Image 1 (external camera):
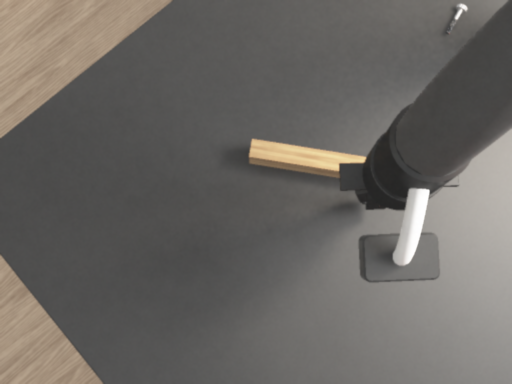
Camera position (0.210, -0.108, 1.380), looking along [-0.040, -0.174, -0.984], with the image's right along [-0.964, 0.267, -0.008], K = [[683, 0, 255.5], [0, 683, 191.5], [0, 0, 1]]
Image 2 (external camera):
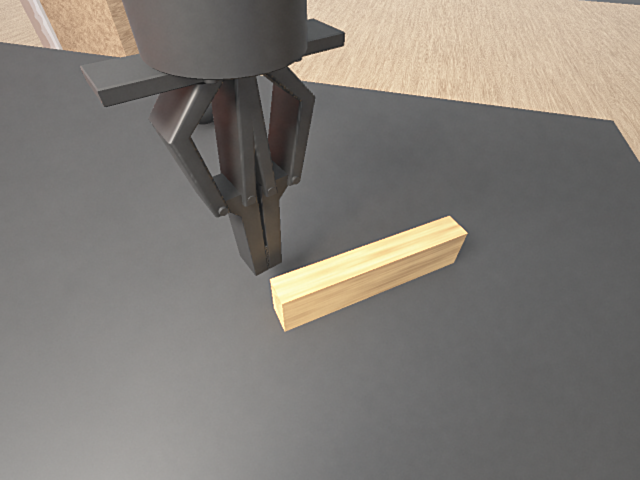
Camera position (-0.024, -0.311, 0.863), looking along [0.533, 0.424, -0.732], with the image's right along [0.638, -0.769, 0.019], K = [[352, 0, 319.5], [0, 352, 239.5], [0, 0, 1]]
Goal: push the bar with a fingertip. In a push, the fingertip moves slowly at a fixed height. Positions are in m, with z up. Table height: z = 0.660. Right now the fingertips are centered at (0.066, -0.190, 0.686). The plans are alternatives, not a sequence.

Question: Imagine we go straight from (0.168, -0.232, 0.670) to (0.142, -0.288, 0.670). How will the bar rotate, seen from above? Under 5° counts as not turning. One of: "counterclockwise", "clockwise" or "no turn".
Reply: clockwise

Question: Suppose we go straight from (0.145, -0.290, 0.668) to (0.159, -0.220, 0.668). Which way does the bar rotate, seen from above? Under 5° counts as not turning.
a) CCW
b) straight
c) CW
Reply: a

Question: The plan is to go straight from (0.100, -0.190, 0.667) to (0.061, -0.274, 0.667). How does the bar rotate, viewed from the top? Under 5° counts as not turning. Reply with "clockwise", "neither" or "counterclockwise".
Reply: counterclockwise

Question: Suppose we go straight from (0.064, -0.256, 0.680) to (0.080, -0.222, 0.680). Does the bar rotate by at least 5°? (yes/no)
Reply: yes

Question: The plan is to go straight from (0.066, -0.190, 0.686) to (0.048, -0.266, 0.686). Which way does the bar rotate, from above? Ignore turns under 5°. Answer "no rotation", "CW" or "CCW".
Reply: CCW

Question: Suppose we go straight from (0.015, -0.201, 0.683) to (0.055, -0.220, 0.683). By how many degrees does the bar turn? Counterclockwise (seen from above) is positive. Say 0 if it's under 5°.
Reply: 0

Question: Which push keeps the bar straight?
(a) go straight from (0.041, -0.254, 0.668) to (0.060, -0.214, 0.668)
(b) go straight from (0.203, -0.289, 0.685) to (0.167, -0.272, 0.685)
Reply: (b)

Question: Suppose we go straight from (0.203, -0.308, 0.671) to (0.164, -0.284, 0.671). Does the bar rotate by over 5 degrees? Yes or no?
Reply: No

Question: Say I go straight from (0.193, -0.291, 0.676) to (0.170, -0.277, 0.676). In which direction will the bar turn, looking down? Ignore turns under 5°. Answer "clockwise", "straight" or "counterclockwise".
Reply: straight

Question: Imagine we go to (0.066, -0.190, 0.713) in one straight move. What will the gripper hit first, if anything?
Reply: Nothing
